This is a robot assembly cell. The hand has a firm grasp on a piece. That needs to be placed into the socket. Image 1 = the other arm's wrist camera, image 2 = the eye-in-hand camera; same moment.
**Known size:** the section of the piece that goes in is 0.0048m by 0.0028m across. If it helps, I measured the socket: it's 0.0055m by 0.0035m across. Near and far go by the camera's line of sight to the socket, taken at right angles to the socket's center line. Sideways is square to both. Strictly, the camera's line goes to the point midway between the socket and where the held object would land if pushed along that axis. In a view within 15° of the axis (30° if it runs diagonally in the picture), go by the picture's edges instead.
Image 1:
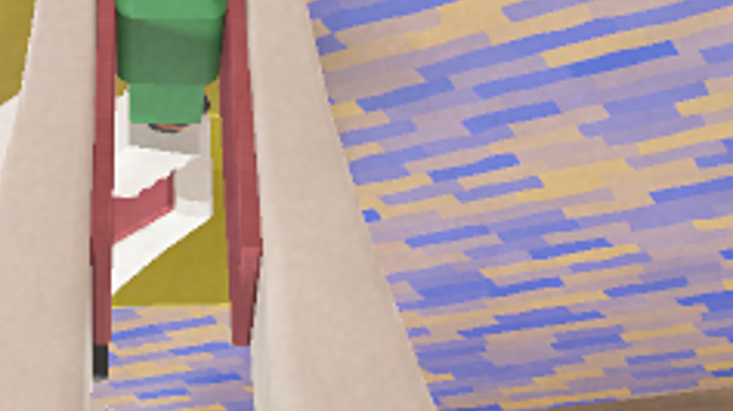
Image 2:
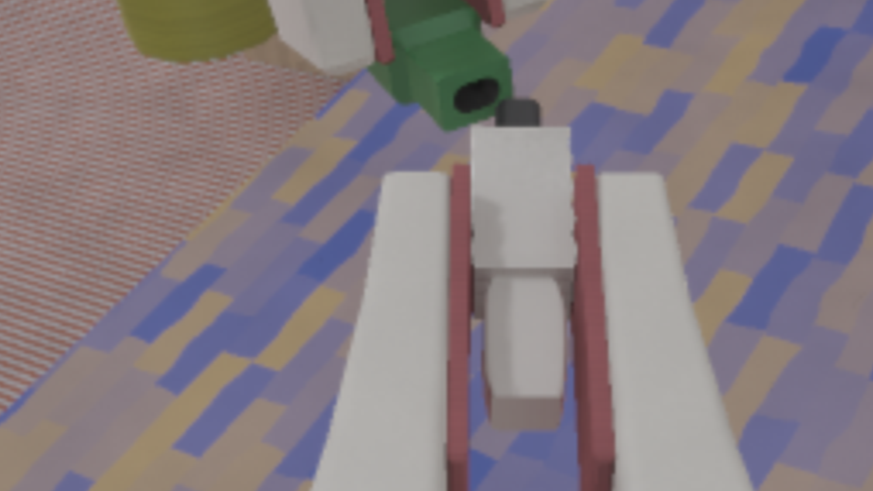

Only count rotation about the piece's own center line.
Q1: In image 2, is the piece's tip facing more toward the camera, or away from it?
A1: away
